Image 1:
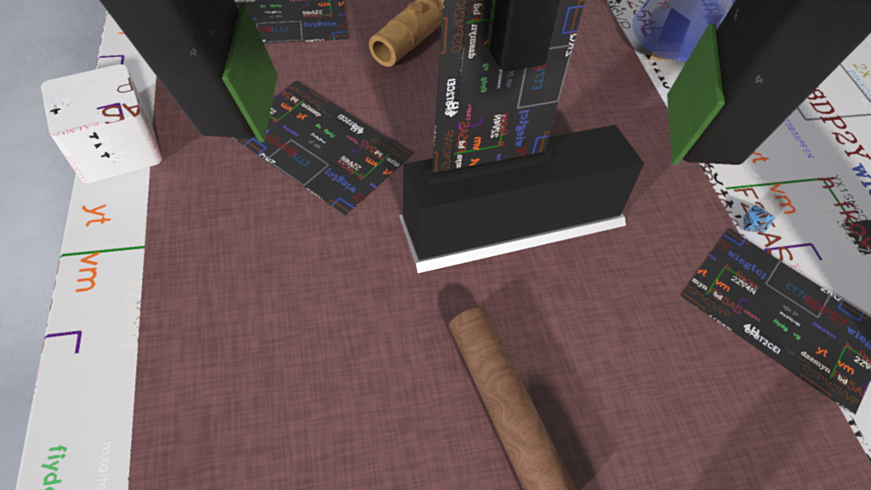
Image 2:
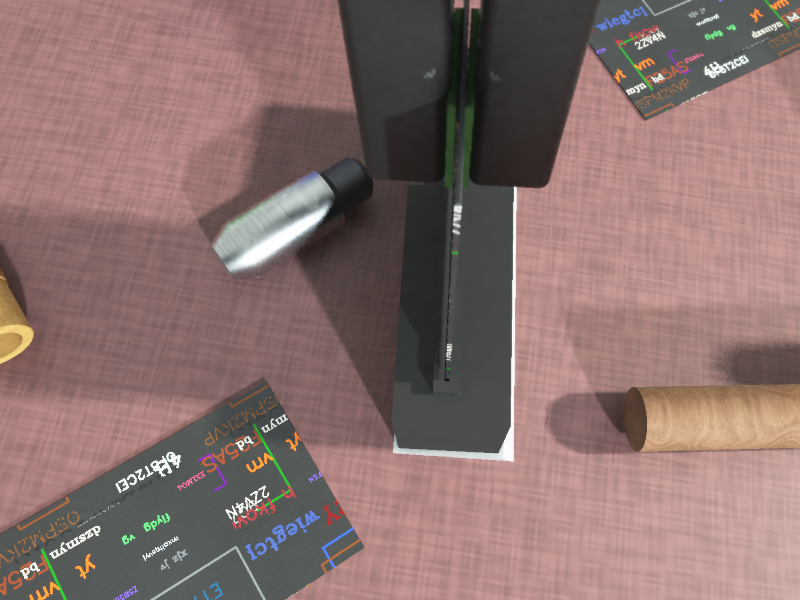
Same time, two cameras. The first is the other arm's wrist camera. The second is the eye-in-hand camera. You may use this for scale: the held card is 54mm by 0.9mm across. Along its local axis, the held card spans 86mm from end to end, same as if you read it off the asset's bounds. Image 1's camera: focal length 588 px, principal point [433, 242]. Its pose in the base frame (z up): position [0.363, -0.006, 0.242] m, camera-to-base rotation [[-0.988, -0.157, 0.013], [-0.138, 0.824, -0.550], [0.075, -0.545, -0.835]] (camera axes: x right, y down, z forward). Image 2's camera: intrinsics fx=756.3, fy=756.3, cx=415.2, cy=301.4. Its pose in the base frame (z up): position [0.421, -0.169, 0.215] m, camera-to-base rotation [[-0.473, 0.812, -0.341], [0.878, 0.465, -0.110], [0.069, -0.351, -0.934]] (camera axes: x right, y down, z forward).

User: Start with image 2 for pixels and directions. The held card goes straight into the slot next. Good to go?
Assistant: Yes. It's lined up and straight, so push it straight in.
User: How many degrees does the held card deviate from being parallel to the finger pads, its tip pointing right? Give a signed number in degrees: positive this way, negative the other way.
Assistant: 0
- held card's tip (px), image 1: [489, 161]
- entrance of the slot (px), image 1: [489, 163]
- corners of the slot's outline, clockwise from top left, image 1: [433, 172], [541, 152], [542, 154], [434, 174]
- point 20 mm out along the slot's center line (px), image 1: [494, 129]
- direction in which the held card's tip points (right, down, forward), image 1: [-0.05, 0.62, 0.79]
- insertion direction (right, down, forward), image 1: [-0.05, 0.62, 0.79]
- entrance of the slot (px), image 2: [451, 275]
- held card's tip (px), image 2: [451, 273]
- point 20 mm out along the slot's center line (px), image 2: [453, 241]
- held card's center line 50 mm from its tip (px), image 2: [457, 168]
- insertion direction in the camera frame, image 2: [0.02, 0.36, 0.93]
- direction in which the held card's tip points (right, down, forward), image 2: [0.02, 0.36, 0.93]
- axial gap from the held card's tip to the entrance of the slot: 1.4 mm
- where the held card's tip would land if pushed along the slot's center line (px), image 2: [451, 275]
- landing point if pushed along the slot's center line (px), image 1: [489, 163]
